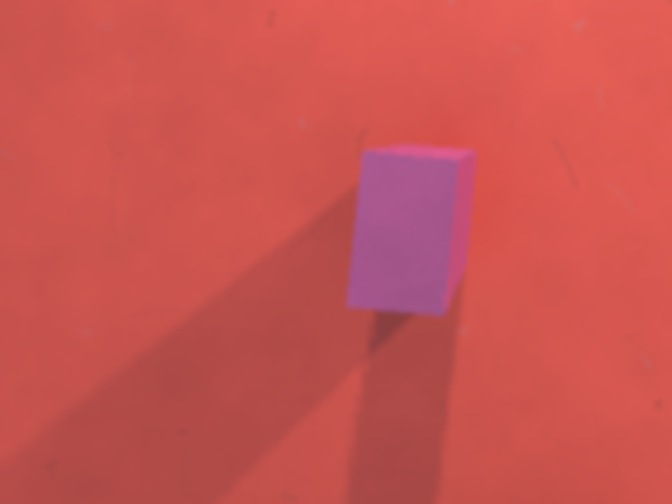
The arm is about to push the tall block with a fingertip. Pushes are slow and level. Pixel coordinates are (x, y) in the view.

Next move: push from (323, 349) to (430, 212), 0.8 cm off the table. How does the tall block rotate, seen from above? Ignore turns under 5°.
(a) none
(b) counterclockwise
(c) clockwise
a
